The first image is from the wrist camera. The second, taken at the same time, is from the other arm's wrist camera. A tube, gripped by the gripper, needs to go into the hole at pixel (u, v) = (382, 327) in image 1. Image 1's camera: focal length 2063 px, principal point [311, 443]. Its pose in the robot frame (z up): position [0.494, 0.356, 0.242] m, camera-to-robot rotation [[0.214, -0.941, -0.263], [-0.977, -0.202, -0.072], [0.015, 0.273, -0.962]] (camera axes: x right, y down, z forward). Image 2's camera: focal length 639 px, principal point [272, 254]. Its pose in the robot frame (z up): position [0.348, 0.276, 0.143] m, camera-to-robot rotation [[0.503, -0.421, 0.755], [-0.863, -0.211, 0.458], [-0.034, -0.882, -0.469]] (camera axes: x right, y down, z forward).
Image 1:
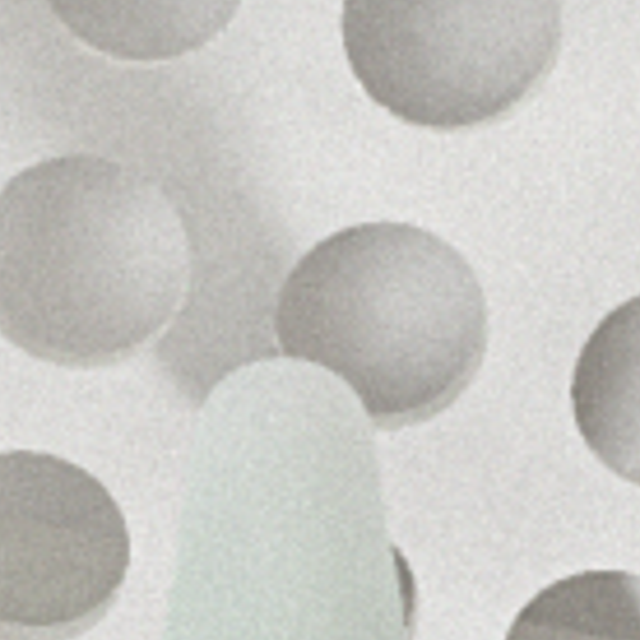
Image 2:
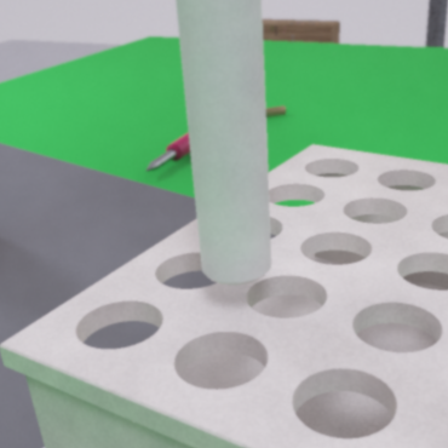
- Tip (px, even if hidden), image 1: [283, 442]
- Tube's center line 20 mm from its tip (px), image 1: [283, 515]
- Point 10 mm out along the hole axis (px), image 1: [388, 353]
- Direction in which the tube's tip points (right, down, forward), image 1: [-0.01, -0.27, 0.96]
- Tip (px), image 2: [237, 269]
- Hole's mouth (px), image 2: [286, 295]
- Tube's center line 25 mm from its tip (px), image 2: [229, 160]
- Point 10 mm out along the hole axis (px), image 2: [285, 257]
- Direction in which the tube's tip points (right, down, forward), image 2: [0.03, 0.88, 0.47]
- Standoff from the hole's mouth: 10.0 mm
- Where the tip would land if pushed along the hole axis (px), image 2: [239, 307]
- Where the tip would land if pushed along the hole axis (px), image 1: [283, 412]
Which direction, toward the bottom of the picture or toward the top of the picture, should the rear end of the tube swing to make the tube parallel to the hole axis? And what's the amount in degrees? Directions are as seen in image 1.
0 degrees
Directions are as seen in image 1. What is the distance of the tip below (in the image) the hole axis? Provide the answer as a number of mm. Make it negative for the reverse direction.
7.6
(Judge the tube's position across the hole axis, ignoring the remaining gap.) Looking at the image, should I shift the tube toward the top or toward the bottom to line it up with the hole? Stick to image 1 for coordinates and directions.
Shift it toward the top of the image.
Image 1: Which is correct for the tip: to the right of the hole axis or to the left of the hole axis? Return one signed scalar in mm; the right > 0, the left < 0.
-8.7
